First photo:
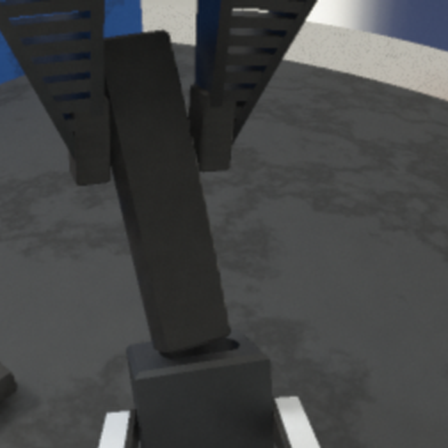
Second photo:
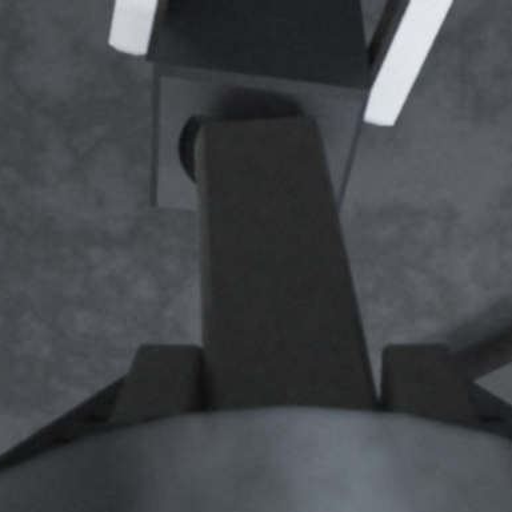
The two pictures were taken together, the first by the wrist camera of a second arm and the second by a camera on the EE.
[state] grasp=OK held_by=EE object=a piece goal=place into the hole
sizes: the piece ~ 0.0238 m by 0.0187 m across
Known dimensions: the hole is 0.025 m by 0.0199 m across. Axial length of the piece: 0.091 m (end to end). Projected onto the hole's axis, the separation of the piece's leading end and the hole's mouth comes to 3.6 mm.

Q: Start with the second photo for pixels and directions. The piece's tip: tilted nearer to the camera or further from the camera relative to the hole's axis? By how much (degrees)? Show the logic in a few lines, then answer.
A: Tip at (258, 146)
50 mm back along its center line: (285, 359)
If it were straight, that would be at (249, 357)
The difference has a component of 2.3 px further from the camera
At about 4.33 px/mm, that's 2.3 / 4.33 = 0.5 mm
Its rear end leans asin(0.5 / 50) = 1° that way, so its tip points nearer to the camera
Answer: nearer, 1°
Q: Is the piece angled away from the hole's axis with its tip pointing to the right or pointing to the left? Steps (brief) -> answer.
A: Tip at (258, 146)
50 mm back along its center line: (285, 359)
If it were straight, that would be at (249, 357)
The difference has a component of 35.7 px to the right
At about 6.97 px/mm, that's 35.7 / 6.97 = 5.1 mm
Its rear end leans asin(5.1 / 50) = 6° that way, so its tip points to the left
Answer: left
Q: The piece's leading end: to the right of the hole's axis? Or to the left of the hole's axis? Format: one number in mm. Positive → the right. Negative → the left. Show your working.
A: Tip at (258, 146), hole at (242, 153)
Gap along the axis ≈ 3.6 mm
Pushed straight in, it lands at (259, 134)
Its miss has a component of 15.4 px to the right
Scale that way ≈ 5.25 px/mm
Offset = 15.4 / 5.25 = 2.9 mm
Answer: 2.9
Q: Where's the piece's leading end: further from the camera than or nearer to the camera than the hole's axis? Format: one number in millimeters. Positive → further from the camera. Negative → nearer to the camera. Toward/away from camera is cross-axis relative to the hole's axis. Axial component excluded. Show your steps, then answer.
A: The second photo: tip at (258, 146), hole at (242, 153)
The first photo: tip at (192, 341), hole at (199, 347)
Let g be the gap along the axis, d the offset away from the second photo's camera, and s the offset to the right in the second photo
s ≈ 2.9 mm
In the second photo it looks -1.5 mm out along the axis: 0.6 g + 0.8 d - 0.01 s = -1.5
In the first photo it looks 2.0 mm out along the axis: 0.96 g + 0.27 d - 0.07 s = 2.0
Solving: g = 3.6 mm, d = -4.5 mm
Answer: -4.5
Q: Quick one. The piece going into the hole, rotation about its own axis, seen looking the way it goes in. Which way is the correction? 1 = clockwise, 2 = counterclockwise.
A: 1
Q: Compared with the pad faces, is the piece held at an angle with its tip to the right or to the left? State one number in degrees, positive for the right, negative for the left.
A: -6
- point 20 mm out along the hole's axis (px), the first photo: (193, 284)
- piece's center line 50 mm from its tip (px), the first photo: (156, 176)
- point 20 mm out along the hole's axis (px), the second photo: (238, 222)
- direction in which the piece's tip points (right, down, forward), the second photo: [-0.09, -0.76, 0.64]
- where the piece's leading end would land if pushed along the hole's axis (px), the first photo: (193, 353)
